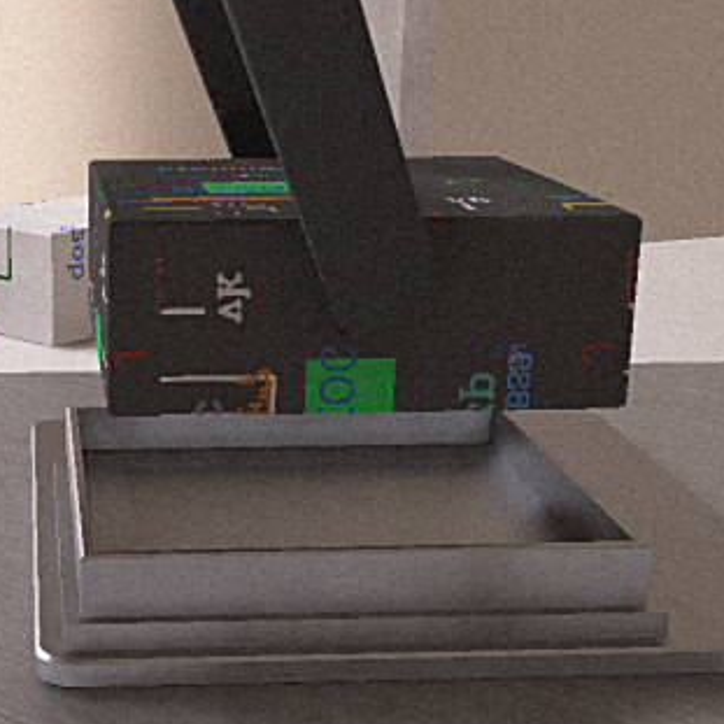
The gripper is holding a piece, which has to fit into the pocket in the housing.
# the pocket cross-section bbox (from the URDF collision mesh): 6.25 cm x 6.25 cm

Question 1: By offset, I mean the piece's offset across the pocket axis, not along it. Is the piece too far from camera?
No

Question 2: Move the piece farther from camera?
Yes

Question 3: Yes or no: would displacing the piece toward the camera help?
No
